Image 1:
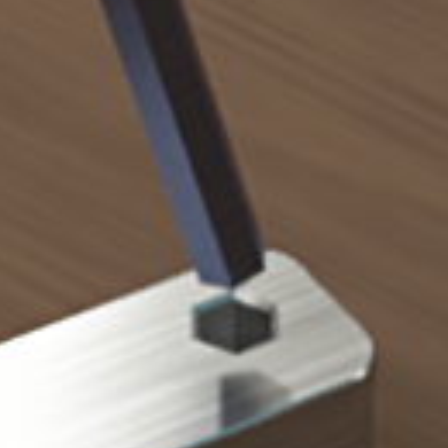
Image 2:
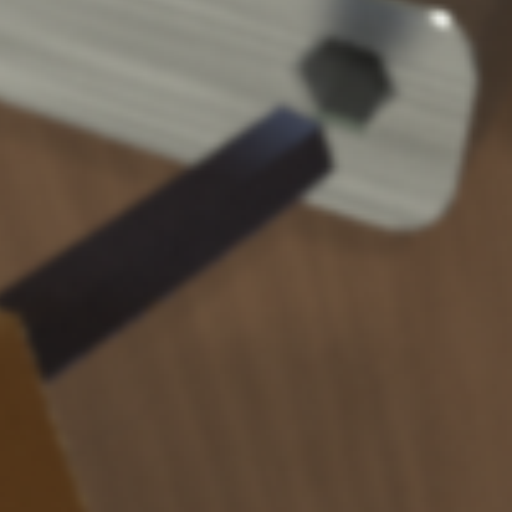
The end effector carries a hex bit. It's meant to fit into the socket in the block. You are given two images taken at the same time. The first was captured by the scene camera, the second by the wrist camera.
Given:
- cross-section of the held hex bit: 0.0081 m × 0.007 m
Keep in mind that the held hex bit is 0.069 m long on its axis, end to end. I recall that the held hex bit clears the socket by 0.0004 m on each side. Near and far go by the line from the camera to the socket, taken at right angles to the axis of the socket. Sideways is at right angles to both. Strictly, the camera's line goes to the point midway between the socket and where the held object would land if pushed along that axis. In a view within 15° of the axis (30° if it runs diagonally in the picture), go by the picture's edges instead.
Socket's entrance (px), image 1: (235, 321)
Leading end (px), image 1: (233, 266)
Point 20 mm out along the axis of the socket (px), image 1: (234, 169)
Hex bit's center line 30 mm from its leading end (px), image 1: (158, 49)
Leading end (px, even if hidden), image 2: (298, 146)
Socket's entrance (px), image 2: (344, 85)
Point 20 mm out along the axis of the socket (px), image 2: (255, 222)
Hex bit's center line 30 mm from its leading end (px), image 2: (61, 312)
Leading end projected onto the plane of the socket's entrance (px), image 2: (334, 92)
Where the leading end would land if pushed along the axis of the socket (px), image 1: (233, 329)
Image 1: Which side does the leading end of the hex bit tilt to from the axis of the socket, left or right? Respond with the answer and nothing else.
Right
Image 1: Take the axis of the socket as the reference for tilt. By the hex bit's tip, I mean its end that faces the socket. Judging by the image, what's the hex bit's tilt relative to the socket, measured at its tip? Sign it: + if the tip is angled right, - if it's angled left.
14°
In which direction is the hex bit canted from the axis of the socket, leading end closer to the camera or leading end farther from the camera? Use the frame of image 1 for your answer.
Farther
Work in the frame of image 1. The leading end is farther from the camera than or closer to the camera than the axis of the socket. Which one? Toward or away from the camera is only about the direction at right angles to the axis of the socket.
Closer
